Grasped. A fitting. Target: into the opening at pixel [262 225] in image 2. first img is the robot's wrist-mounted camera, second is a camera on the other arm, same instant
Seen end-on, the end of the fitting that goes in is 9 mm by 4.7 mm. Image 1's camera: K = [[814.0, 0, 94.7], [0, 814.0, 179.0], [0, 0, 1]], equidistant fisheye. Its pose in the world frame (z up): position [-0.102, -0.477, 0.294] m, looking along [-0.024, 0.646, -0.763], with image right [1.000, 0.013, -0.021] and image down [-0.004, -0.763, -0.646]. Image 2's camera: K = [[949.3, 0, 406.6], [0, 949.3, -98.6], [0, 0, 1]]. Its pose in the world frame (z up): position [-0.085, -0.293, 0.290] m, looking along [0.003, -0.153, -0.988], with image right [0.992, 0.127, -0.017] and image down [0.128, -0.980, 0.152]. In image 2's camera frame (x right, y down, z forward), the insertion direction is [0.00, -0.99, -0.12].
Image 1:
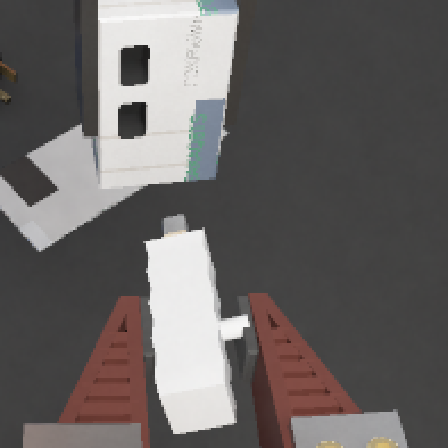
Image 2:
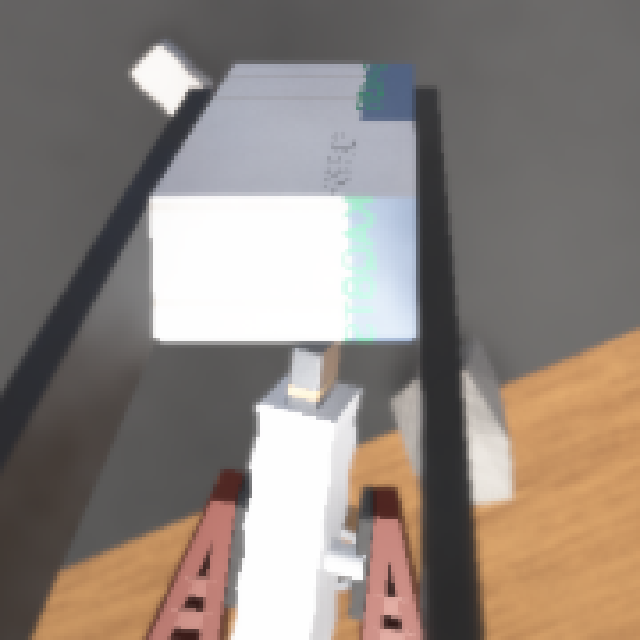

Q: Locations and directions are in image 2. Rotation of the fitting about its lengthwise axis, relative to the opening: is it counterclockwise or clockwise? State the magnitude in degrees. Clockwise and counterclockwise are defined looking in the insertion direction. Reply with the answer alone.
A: counterclockwise, 15°

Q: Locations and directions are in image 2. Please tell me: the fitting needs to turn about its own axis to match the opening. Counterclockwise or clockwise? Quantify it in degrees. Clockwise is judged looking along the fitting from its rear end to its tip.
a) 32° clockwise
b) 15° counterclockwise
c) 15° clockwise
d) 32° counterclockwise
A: c

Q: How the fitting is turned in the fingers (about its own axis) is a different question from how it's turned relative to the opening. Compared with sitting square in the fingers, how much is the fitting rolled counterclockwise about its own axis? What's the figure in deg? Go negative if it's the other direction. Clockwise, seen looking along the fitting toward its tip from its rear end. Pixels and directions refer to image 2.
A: 16

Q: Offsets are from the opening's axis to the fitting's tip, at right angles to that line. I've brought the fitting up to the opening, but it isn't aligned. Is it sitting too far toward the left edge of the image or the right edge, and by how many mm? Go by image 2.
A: The right edge, 7.4 mm

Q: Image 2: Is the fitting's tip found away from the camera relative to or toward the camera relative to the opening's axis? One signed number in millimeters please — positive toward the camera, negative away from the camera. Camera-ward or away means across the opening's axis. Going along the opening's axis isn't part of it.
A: -9.5

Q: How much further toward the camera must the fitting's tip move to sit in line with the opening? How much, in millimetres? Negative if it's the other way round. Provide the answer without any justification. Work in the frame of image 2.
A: 9.5

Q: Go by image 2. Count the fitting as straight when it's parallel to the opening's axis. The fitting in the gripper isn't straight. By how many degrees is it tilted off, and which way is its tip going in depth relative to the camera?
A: 10°, tip away from the camera

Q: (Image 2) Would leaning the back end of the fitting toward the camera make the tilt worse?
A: Yes

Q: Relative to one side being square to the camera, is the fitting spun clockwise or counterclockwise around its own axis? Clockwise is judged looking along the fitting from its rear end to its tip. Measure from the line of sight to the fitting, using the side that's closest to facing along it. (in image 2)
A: counterclockwise

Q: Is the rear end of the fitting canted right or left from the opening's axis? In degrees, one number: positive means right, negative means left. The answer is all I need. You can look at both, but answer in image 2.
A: -8
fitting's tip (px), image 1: (177, 232)
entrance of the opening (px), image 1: (132, 120)
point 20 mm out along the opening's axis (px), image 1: (147, 191)
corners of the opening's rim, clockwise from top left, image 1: (118, 103), (147, 101), (145, 137), (118, 139)
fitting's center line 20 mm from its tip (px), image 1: (186, 302)
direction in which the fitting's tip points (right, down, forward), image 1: [0.00, -0.60, 0.80]
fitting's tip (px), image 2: (317, 340)
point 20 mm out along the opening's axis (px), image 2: (264, 366)
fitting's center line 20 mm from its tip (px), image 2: (301, 482)
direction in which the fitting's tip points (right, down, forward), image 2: [0.11, -0.99, 0.07]
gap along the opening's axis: 22.6 mm
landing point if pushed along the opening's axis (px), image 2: (316, 193)
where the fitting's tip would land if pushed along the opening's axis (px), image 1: (159, 152)

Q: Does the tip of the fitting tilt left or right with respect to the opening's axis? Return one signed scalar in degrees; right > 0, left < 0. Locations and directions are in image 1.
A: 4

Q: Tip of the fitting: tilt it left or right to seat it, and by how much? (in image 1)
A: Left by 4°

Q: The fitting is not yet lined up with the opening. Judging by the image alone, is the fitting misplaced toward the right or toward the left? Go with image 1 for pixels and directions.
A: Toward the right

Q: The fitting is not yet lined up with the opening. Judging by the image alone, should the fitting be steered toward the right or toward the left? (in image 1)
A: Toward the left
